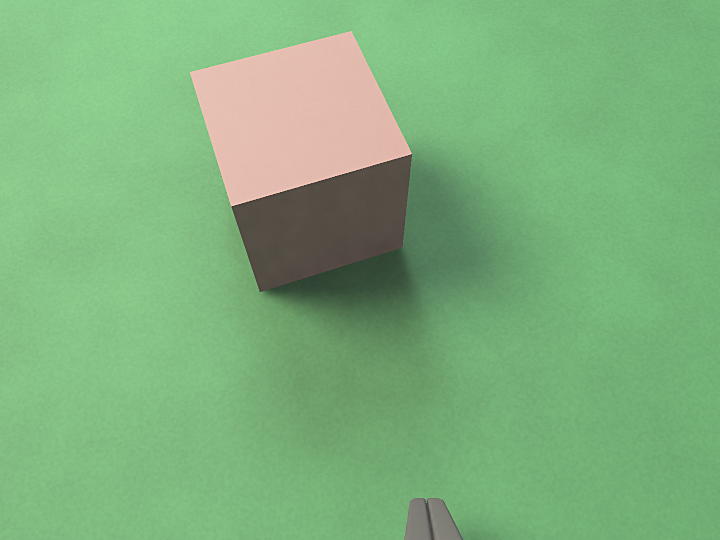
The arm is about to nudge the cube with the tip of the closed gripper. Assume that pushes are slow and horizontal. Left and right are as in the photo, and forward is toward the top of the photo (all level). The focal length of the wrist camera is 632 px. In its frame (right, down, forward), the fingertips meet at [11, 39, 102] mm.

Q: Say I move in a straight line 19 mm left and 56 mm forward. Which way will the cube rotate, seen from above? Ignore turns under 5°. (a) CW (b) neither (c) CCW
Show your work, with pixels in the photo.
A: The push goes from [425, 509] to [317, 216].
In the photo, it goes mostly up.
The center of mass is at [303, 166]. Projected to the push's height, it's at [306, 184].
The push's line passes through the center of mass.
Pushing up, through the center of mass, slides it with almost no turn.
Answer: b

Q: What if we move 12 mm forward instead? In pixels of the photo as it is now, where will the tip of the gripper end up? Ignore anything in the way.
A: [422, 436]

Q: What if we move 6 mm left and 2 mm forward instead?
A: [385, 496]

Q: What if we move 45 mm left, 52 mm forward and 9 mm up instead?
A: [176, 212]
